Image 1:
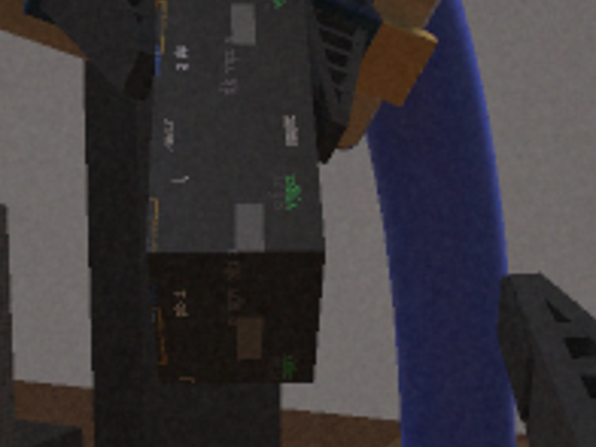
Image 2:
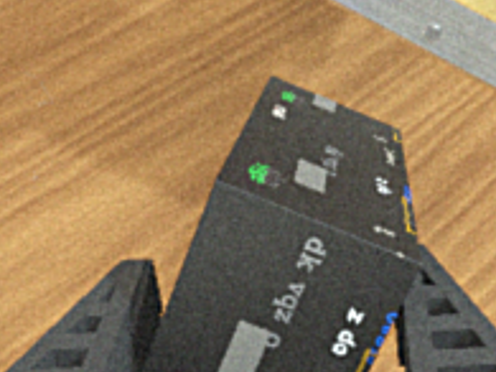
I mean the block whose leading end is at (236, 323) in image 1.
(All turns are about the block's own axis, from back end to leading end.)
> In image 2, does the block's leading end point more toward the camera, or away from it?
away

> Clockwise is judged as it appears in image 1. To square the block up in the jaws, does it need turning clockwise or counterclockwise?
clockwise

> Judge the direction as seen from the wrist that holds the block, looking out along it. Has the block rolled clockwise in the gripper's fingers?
yes
